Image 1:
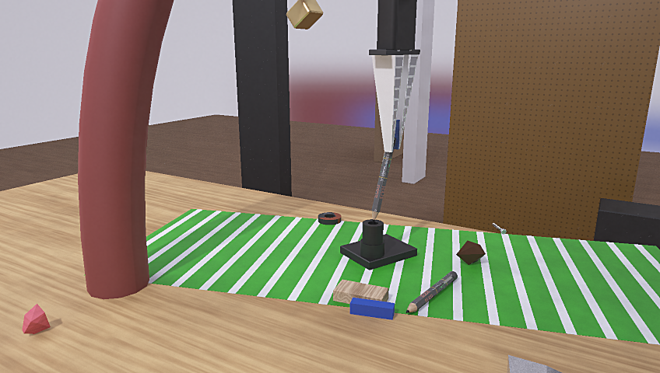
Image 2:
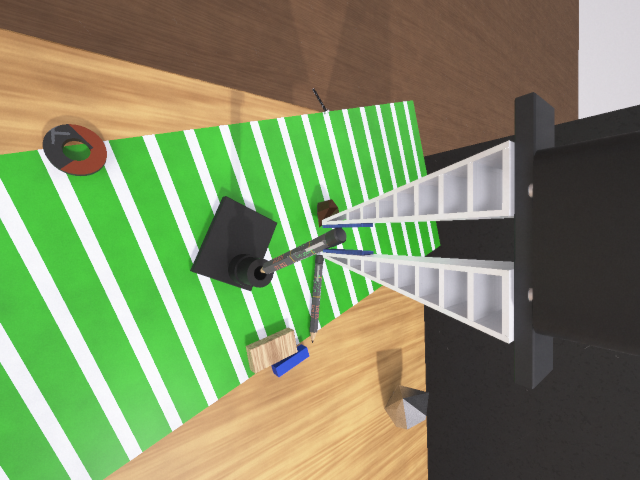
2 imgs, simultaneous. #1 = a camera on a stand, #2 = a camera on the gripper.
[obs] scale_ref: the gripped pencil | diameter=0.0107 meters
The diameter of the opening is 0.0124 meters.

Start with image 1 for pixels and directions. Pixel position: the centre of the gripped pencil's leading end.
x=373, y=222
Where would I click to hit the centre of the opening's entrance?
x=373, y=222
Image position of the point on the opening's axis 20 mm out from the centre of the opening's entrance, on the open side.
x=373, y=207
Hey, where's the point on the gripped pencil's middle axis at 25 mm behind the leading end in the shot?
x=377, y=202
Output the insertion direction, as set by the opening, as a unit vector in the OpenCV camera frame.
[0.00, 0.96, 0.27]
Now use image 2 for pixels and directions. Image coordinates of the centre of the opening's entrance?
x=260, y=273
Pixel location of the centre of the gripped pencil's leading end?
x=260, y=271
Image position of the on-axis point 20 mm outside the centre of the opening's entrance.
x=271, y=275
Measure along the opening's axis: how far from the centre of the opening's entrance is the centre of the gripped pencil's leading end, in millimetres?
0.3 mm
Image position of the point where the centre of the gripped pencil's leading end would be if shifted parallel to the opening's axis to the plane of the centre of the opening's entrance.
x=260, y=271
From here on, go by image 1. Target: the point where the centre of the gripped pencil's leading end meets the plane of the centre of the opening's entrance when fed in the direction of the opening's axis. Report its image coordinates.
x=373, y=222
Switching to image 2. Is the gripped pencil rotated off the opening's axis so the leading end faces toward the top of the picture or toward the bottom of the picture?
Down
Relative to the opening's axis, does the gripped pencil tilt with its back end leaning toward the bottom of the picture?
No
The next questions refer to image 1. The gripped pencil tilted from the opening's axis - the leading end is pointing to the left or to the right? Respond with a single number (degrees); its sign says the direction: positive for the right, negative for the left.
-11
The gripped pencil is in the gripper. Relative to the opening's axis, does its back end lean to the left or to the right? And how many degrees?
11° right
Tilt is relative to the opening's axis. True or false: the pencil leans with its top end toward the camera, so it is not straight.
False
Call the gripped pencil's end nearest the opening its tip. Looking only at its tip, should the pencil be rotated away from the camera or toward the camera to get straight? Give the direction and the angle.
Away from the camera, 15°
